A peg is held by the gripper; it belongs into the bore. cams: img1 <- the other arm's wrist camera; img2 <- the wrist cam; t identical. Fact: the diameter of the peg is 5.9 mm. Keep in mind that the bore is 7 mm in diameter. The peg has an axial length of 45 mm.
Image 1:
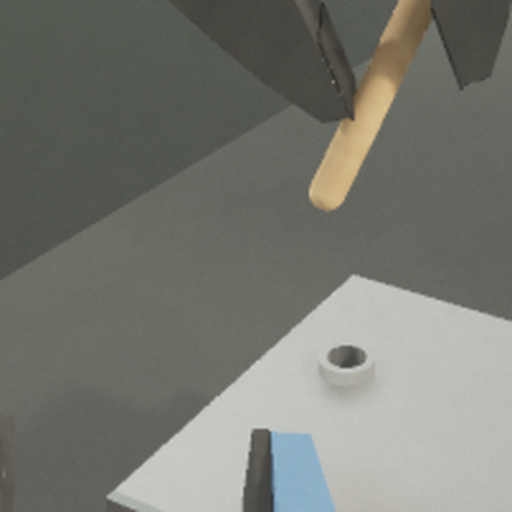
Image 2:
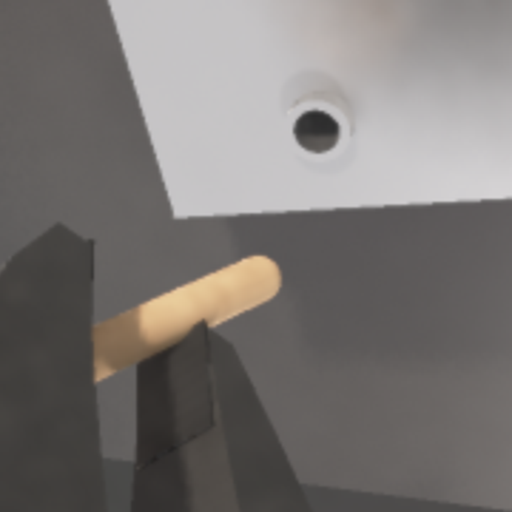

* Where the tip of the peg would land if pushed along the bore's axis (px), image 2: x=322, y=161
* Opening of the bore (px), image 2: x=316, y=131
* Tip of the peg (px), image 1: x=319, y=207
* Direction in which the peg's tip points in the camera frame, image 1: [-0.41, 0.87, 0.28]
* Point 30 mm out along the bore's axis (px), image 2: x=260, y=249
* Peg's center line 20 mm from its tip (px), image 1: x=373, y=98
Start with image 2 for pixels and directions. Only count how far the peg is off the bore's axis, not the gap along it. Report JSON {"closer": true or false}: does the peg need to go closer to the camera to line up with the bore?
{"closer": true}
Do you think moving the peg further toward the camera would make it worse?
No
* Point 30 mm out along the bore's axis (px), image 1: x=345, y=204
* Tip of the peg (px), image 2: x=273, y=272
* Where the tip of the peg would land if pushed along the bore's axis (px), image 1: x=322, y=348
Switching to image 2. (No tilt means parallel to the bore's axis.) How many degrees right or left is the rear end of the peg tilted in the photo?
30° left.
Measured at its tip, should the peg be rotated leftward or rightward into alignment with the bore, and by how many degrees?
Leftward, 30°
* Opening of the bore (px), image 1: x=346, y=356
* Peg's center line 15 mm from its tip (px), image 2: x=188, y=311
